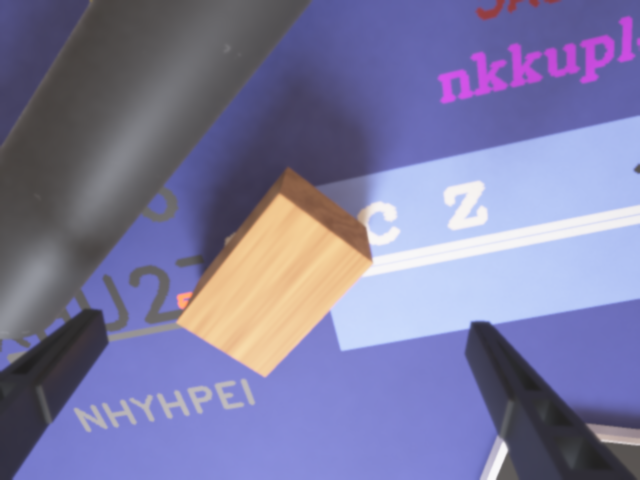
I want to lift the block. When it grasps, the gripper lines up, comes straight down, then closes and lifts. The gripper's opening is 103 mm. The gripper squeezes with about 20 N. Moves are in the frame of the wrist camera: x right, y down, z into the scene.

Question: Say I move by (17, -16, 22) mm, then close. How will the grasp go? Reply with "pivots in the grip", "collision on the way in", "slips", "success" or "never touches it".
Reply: success
